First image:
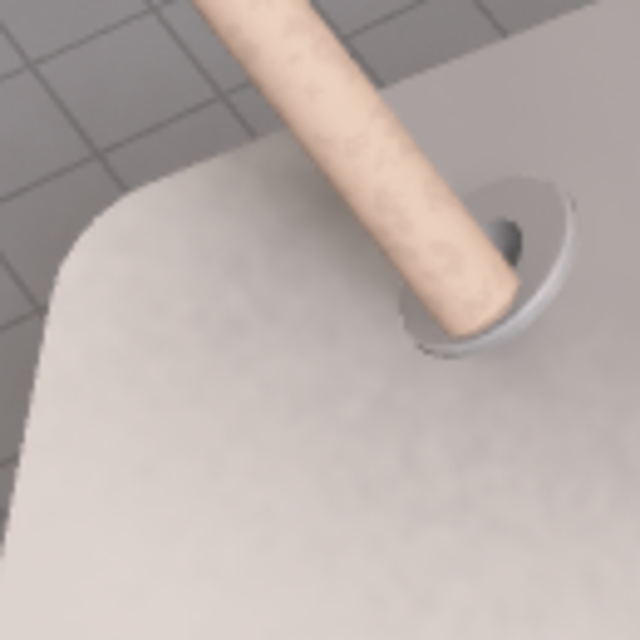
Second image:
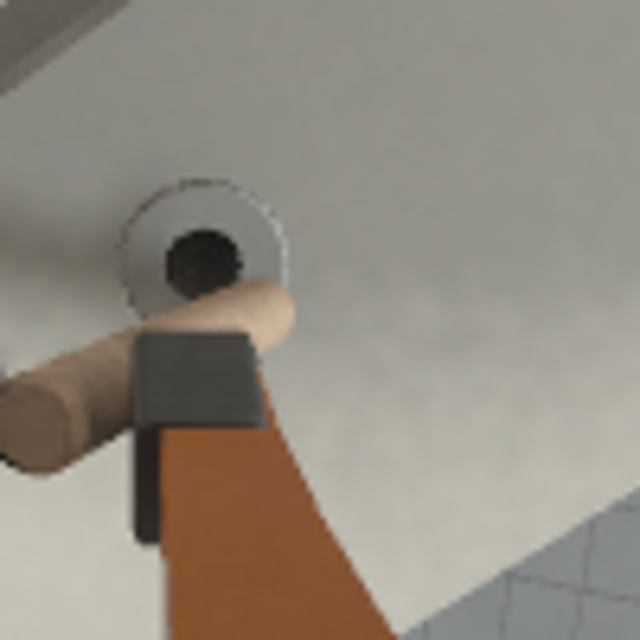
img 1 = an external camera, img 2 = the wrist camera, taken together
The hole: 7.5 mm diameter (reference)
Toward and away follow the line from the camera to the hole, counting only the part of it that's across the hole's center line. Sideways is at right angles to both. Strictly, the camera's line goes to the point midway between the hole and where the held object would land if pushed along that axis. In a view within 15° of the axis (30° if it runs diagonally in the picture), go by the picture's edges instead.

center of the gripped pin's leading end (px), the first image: (487, 313)
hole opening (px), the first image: (482, 259)
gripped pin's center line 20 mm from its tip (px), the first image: (333, 112)
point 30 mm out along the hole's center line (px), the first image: (257, 31)
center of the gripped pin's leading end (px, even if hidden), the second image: (260, 312)
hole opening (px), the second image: (203, 265)
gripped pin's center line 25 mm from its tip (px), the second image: (194, 345)
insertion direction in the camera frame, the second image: [0.00, -0.37, 0.93]
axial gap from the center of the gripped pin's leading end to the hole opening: 1.1 mm
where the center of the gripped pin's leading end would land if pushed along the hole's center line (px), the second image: (259, 308)
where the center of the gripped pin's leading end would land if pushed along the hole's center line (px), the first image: (496, 321)
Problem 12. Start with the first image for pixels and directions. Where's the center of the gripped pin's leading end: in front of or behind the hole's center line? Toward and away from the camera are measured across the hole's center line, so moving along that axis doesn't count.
in front
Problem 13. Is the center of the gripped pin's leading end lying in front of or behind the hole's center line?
in front
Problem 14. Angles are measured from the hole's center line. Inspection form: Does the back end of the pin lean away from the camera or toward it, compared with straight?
The back end leans 20° away from the camera.
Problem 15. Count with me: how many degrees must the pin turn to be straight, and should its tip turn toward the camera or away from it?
20 degrees, away from the camera.
